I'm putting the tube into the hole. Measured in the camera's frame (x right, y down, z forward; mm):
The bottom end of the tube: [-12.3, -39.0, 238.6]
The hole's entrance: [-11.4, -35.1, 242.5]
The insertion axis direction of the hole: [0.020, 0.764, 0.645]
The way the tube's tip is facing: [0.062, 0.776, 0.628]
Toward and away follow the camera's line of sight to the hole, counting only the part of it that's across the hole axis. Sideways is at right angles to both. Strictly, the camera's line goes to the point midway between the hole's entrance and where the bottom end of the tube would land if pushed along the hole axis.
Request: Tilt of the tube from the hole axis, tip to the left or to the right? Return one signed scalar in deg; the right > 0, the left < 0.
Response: 2.3

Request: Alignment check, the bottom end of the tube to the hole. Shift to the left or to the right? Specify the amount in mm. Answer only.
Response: Right, 0.9 mm

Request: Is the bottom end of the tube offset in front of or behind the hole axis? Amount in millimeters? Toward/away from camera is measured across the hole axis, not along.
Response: In front, 0.4 mm

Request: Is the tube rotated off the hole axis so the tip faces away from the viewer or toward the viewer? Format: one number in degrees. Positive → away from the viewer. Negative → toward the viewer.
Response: -1.3
